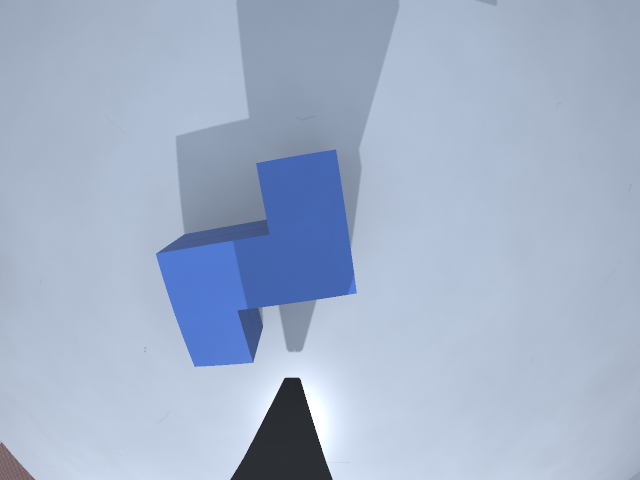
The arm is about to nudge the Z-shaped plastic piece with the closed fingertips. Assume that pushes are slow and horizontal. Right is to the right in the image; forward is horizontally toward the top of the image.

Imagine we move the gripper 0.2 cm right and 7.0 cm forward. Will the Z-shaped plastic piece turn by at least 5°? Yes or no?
Yes

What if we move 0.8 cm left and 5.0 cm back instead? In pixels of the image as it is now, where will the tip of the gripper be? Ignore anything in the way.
[282, 442]
